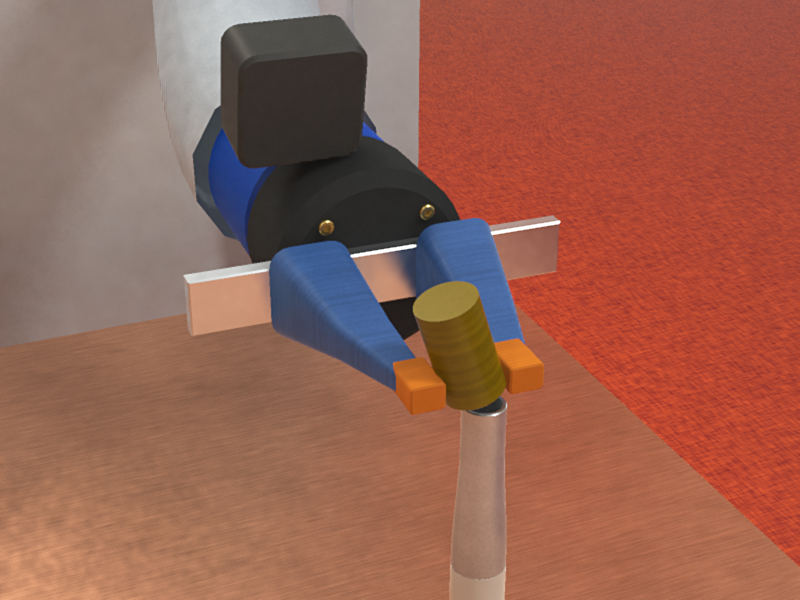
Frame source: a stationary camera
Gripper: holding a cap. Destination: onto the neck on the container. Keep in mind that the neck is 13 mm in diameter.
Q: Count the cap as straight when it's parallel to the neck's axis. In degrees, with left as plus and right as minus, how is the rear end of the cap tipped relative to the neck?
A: +16°
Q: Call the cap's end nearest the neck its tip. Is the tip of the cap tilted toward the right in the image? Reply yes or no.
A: yes
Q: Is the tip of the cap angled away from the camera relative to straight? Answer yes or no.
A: yes
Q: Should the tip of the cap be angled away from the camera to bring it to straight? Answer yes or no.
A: no
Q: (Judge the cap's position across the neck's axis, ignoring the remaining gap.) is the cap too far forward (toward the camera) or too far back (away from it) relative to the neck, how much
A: too far forward, 4.0 mm
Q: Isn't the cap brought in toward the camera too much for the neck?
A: Yes
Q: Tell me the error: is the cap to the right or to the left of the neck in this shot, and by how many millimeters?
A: To the left, 2.8 millimeters
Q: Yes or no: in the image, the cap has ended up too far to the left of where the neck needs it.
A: Yes
